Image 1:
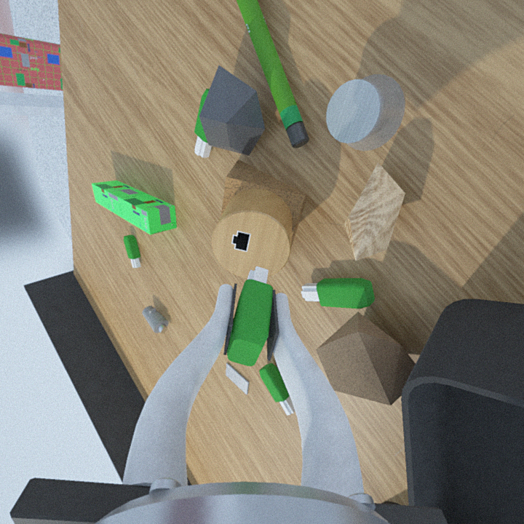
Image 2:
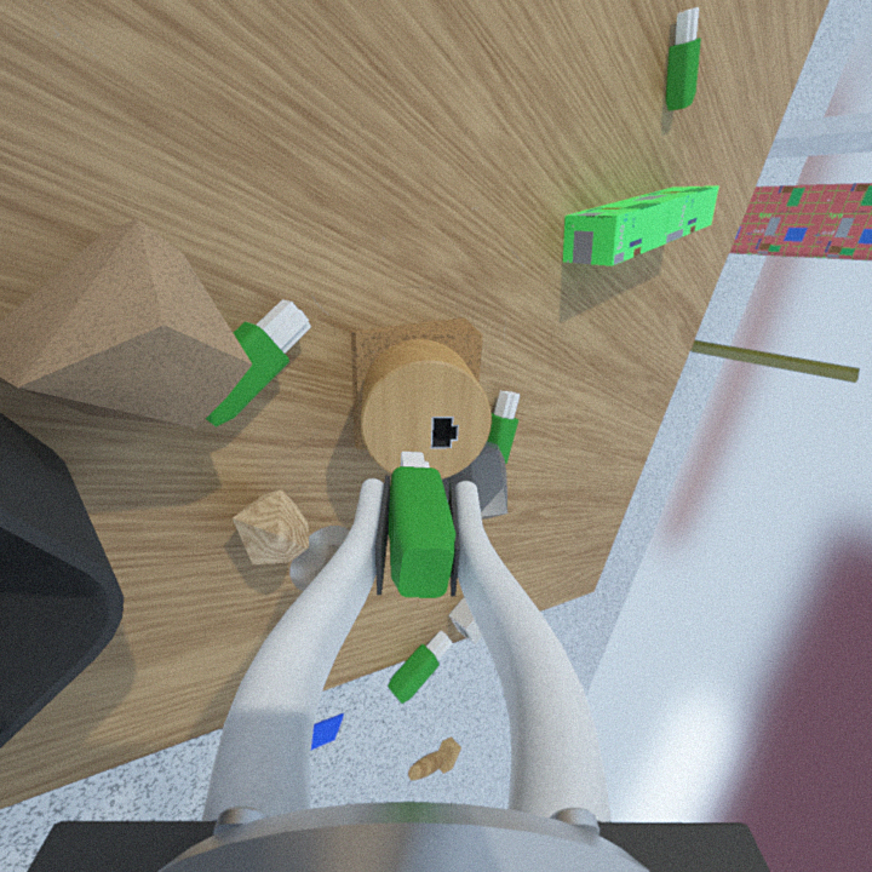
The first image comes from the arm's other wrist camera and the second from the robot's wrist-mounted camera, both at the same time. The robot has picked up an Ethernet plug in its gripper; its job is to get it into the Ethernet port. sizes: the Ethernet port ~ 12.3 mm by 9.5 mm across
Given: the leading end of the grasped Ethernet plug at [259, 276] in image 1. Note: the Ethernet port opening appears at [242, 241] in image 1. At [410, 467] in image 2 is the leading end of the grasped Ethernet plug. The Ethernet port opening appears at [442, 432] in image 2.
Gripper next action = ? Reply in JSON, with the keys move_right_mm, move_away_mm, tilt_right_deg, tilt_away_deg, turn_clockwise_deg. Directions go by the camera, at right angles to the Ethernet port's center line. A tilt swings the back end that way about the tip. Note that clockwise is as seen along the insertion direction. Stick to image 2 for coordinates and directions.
{"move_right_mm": 13.7, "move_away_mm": 4.0, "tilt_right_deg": 0, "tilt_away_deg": -1, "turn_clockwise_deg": -5}
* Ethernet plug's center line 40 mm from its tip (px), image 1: [247, 334]
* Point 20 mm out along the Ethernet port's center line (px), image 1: [236, 259]
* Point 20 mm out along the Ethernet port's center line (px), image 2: [449, 456]
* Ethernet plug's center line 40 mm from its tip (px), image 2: [421, 547]
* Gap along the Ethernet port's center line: 29.0 mm
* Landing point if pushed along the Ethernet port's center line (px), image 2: [404, 432]
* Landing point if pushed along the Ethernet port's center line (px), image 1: [264, 247]
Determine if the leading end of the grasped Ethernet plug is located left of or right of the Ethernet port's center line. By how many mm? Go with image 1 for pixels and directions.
Right, 14.2 mm
